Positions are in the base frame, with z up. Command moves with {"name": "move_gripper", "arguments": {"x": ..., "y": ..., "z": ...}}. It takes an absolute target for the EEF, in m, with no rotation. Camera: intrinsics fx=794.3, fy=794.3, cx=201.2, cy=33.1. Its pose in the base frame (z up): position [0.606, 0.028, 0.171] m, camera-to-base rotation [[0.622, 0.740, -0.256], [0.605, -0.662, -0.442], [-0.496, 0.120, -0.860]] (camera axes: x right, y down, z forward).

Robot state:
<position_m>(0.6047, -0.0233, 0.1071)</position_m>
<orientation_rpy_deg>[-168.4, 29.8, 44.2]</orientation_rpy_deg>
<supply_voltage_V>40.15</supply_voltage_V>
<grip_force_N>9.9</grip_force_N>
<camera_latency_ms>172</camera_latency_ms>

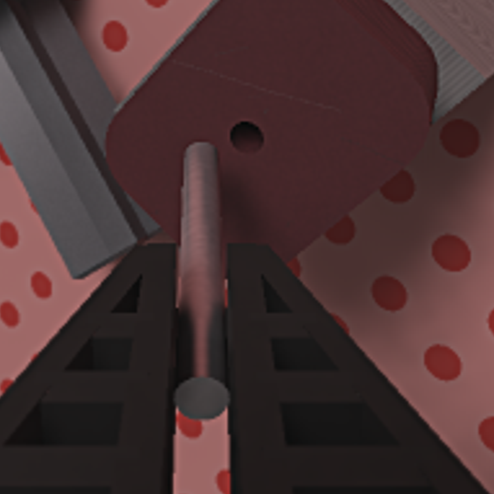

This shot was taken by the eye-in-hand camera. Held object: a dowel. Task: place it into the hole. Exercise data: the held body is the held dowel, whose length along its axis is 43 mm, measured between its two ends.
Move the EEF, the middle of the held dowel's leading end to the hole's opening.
{"name": "move_gripper", "arguments": {"x": 0.6058, "y": -0.0210, "z": 0.0981}}
